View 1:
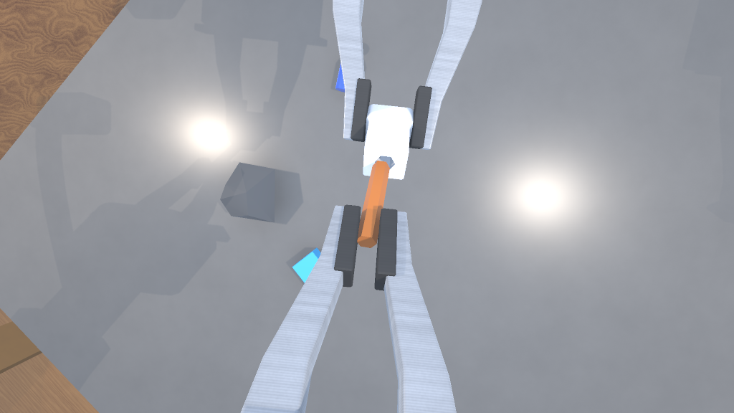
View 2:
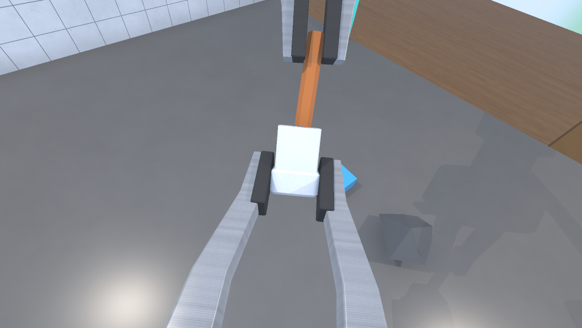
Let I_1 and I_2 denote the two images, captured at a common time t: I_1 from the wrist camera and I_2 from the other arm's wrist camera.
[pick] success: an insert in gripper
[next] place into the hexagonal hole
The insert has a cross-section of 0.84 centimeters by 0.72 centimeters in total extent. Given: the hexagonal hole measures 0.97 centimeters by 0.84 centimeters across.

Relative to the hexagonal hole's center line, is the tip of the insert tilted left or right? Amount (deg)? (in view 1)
3 degrees right

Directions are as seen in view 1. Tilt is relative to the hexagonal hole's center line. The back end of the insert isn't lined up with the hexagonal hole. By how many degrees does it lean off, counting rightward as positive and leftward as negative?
-3°

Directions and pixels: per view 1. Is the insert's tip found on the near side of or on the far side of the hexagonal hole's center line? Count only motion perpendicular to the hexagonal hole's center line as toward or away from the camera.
far side
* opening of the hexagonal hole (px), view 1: [384, 163]
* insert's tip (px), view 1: [381, 166]
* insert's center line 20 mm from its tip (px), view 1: [375, 197]
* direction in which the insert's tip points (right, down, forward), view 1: [0.16, -0.74, 0.65]
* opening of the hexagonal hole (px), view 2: [299, 126]
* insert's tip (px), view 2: [302, 126]
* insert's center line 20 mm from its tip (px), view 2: [308, 85]
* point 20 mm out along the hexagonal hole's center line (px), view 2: [303, 85]
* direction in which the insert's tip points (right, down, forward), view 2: [-0.14, 0.97, 0.17]
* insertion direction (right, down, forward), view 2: [-0.09, 0.98, 0.17]
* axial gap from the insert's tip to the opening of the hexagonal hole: 0.4 mm
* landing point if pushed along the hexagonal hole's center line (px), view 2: [302, 126]
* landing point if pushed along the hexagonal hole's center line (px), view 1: [381, 166]
